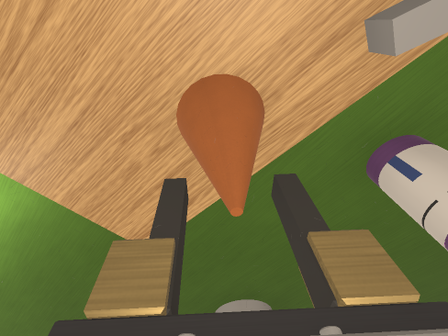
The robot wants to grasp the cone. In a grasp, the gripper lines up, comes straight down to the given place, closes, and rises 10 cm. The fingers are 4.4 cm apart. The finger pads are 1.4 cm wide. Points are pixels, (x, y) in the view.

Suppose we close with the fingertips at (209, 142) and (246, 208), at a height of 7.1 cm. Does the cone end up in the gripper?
Yes
